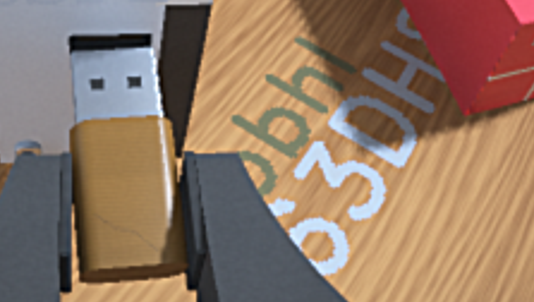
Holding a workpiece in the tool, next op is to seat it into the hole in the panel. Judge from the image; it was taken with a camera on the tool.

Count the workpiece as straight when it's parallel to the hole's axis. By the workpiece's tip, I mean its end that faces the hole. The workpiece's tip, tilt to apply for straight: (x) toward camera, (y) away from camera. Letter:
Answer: y
